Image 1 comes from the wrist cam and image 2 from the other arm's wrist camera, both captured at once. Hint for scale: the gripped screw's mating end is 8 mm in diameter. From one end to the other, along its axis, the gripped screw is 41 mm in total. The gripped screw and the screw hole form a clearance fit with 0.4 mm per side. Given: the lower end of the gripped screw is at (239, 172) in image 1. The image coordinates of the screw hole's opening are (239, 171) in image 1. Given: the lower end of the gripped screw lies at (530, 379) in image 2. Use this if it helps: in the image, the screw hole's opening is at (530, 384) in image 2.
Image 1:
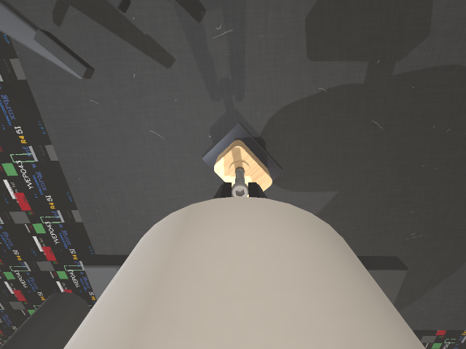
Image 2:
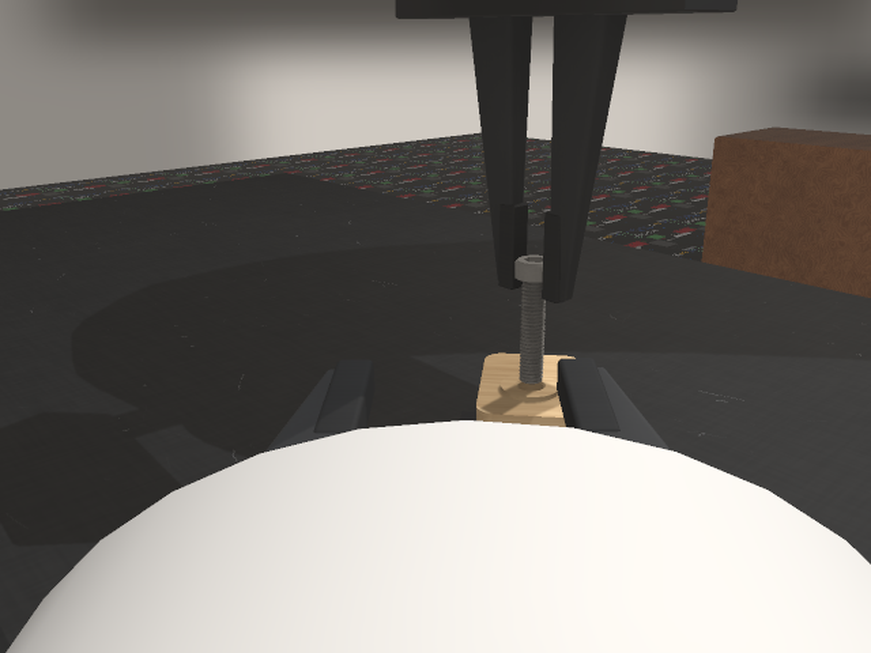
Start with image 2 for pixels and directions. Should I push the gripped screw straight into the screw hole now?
Yes. It's lined up and straight, so slide it straight in.
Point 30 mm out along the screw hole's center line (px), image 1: (239, 184)
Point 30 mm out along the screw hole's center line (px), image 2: (533, 298)
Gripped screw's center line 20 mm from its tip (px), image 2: (532, 322)
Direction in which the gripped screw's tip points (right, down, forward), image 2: [0.01, 0.94, 0.34]
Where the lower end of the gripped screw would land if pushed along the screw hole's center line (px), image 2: (530, 384)
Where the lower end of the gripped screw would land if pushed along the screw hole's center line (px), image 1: (239, 171)
